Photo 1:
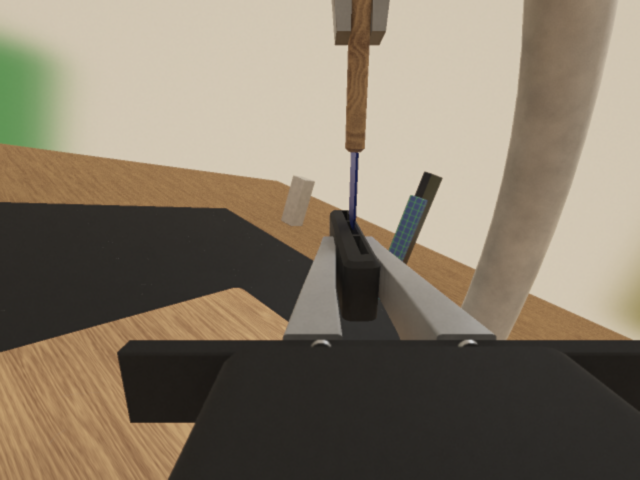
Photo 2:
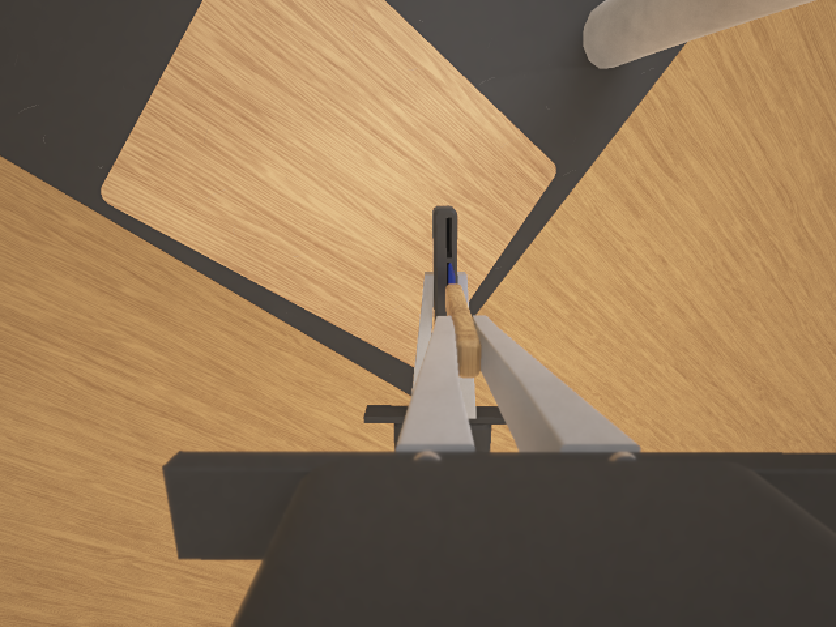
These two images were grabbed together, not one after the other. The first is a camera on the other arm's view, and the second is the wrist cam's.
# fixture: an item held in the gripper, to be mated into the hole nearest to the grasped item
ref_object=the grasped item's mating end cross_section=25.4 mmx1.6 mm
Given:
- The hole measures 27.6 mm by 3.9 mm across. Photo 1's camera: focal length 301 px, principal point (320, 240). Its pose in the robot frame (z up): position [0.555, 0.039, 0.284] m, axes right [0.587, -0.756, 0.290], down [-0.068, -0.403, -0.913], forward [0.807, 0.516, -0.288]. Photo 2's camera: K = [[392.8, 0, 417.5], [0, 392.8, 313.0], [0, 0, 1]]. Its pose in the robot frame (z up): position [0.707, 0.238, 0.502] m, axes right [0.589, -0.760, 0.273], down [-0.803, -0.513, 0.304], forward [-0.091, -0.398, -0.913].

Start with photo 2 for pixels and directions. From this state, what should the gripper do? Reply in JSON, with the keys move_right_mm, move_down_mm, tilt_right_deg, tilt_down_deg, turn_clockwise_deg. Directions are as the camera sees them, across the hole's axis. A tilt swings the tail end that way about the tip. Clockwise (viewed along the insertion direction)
{"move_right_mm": 0.1, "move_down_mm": 2.1, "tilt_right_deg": 0, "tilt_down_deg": 0, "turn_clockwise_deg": -1}
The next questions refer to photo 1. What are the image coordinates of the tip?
(351, 226)
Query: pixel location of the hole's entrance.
(352, 227)
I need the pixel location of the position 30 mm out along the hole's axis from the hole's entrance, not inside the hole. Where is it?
(354, 177)
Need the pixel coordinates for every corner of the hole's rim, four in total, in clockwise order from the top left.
(346, 221), (352, 221), (359, 234), (352, 234)
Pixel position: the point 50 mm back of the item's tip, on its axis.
(355, 139)
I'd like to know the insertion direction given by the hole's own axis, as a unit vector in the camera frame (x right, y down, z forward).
[0.00, 0.95, 0.32]
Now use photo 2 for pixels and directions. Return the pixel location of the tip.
(449, 278)
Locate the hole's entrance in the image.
(449, 281)
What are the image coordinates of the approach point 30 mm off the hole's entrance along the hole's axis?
(452, 293)
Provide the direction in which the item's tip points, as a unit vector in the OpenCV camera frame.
[0.02, -0.33, 0.94]
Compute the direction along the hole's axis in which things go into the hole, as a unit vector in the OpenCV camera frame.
[0.02, -0.33, 0.94]
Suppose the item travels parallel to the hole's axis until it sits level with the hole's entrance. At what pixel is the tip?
(449, 278)
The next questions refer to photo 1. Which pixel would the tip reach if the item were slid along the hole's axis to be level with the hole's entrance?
(351, 226)
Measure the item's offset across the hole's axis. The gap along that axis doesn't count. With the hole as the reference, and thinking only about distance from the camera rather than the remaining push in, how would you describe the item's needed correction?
Closer to the camera
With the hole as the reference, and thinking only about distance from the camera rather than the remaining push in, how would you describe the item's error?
Further from the camera than the target
